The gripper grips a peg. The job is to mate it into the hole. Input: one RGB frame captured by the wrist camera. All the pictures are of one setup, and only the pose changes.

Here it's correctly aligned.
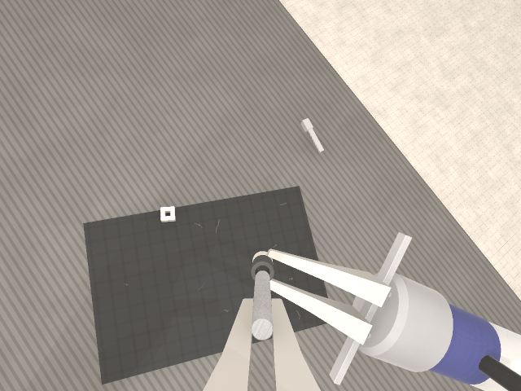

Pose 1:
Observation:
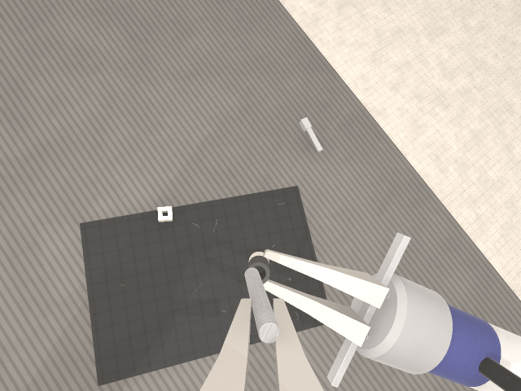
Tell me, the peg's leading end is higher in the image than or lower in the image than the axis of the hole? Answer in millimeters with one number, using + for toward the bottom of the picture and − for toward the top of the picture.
-1.7

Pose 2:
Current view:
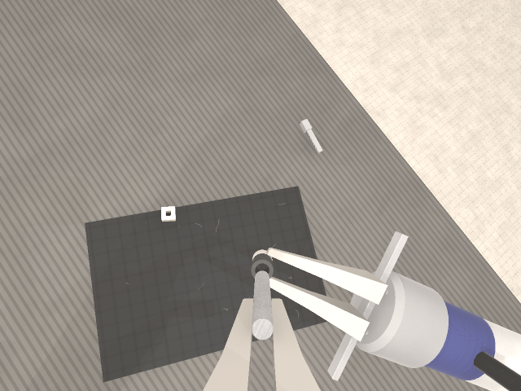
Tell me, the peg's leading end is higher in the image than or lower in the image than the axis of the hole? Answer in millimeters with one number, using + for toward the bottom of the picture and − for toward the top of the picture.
0.0
